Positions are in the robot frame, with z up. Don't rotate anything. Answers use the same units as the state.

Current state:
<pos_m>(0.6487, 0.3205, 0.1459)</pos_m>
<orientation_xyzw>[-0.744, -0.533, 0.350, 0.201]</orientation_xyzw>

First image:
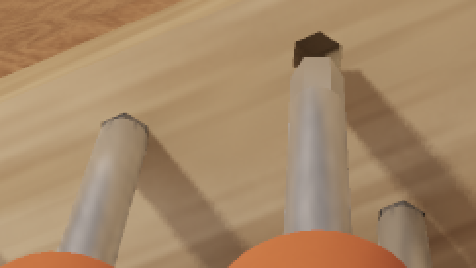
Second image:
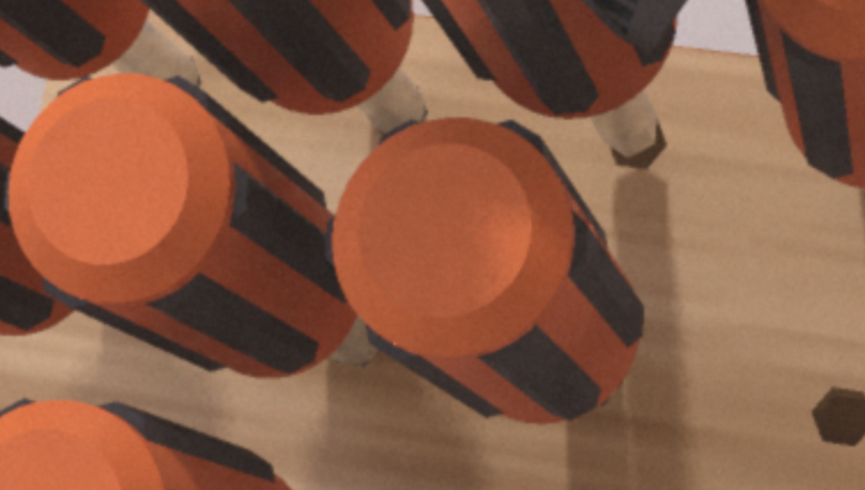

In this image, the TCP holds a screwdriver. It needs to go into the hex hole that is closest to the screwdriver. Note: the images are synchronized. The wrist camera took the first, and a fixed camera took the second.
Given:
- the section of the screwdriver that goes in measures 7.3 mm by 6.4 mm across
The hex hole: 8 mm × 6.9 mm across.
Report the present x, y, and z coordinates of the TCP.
(0.6487, 0.3205, 0.1459)
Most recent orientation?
[-0.744, -0.533, 0.350, 0.201]
